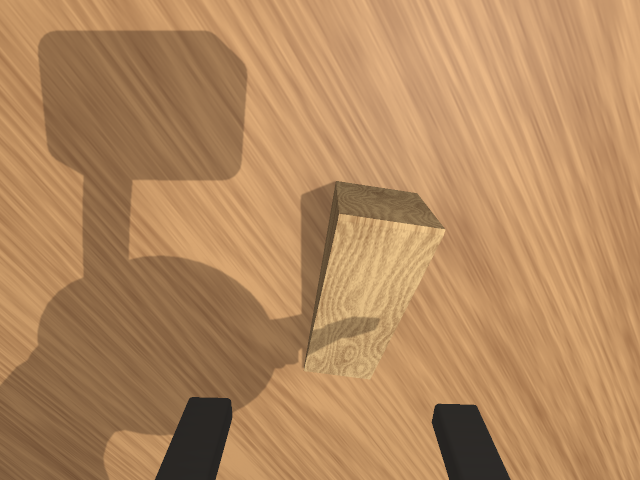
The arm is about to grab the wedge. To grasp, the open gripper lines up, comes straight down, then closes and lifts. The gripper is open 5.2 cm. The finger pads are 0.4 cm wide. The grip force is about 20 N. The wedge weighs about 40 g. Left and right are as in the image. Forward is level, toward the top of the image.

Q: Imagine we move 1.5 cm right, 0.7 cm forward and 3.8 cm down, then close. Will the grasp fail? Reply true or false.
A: true
